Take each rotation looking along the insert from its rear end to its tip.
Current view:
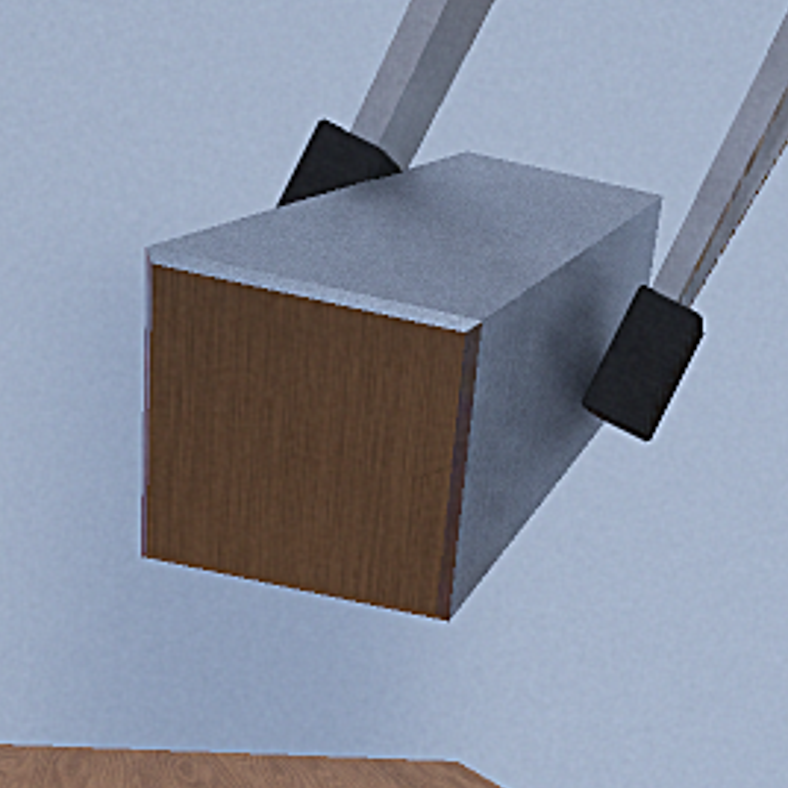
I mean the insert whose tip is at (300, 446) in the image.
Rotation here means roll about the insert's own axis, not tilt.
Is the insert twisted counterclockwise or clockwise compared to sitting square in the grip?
clockwise
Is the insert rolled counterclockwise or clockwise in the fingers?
clockwise
